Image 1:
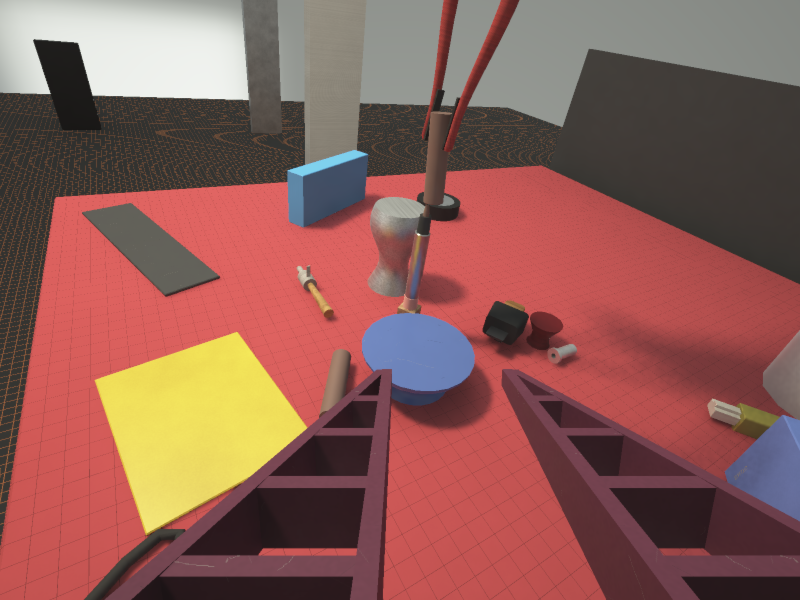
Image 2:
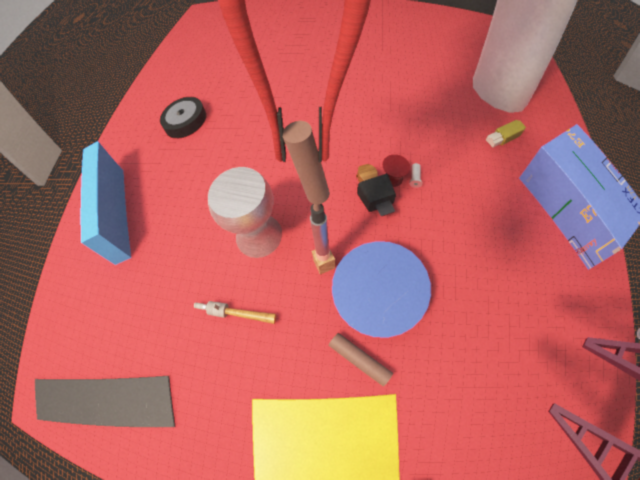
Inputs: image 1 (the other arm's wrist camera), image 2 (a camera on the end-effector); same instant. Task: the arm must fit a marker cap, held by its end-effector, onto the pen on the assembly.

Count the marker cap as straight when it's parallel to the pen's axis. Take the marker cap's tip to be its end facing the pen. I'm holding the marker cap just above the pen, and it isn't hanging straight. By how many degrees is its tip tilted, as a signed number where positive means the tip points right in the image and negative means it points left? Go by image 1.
5°
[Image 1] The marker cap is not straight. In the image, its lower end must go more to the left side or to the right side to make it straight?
left
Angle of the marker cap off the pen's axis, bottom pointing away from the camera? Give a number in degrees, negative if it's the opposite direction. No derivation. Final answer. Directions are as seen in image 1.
-5
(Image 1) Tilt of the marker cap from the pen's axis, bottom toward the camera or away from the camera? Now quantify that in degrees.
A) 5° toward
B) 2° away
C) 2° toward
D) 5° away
A
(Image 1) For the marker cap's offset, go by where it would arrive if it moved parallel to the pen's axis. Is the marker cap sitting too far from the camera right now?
Yes
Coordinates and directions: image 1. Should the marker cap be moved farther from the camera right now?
No
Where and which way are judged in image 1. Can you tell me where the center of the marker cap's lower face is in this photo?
[433, 202]
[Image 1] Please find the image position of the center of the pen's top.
[427, 204]
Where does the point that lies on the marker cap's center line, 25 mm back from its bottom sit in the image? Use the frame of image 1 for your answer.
[437, 160]
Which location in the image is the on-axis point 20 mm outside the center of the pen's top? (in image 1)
[433, 172]
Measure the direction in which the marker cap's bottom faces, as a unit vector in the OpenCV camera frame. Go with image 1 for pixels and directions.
[-0.06, 0.86, 0.50]
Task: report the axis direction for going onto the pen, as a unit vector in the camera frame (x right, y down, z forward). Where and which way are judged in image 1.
[-0.13, 0.81, 0.57]
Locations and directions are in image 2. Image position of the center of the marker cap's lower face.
[318, 194]
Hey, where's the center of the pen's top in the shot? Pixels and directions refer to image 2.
[316, 201]
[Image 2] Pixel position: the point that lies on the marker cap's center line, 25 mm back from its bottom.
[309, 167]
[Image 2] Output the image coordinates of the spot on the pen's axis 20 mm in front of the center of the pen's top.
[313, 180]
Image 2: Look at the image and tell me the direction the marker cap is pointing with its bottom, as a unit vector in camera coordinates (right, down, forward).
[0.17, 0.40, 0.90]
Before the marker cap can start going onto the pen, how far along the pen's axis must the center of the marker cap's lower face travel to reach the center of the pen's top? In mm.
1.3 mm
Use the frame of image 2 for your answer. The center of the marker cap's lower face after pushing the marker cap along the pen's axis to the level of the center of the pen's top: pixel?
[318, 195]
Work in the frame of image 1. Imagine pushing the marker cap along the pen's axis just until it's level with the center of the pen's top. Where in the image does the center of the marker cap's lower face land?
[432, 204]
